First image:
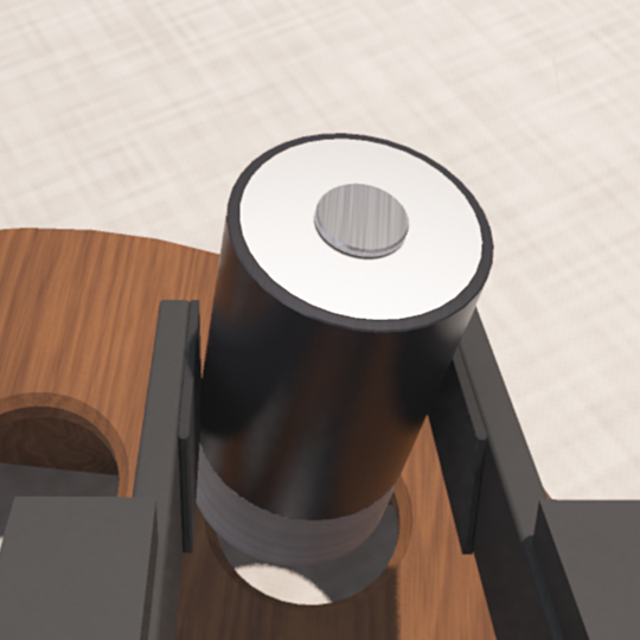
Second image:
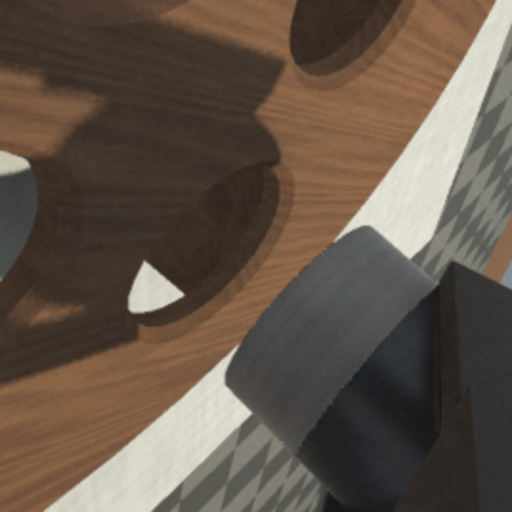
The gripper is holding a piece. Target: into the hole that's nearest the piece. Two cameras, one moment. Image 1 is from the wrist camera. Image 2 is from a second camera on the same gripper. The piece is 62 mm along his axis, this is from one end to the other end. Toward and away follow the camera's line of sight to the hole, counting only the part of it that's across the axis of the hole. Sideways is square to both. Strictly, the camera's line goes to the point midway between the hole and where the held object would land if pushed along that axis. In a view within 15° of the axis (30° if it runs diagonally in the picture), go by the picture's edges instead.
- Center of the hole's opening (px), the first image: (307, 509)
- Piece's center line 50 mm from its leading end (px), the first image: (344, 280)
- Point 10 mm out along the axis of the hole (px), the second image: (260, 285)
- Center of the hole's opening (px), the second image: (219, 252)
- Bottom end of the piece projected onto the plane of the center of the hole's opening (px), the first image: (285, 524)
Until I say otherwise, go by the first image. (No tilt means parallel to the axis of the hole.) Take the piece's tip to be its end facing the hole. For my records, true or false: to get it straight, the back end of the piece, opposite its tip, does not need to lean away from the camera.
True
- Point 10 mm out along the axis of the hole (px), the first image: (309, 484)
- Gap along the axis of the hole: 19 mm
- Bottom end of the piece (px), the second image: (302, 303)
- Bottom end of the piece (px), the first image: (288, 474)
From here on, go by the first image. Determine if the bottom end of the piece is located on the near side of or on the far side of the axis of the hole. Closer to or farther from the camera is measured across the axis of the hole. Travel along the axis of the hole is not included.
Near side
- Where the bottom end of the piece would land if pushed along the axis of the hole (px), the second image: (218, 235)
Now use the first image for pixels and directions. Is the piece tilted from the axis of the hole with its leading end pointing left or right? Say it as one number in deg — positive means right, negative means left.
-6
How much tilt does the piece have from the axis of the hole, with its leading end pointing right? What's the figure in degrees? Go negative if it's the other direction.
-6
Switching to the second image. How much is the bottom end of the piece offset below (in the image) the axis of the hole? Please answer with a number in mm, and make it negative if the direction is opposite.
-2
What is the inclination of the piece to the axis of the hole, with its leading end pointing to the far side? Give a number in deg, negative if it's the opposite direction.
-6
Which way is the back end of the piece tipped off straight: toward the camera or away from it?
The back end is tipped away from the camera.
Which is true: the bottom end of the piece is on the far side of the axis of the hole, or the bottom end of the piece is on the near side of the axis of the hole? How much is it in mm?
Near side, 5 mm
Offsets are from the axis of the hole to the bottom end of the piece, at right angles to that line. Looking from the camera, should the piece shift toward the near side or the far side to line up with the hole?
Far side
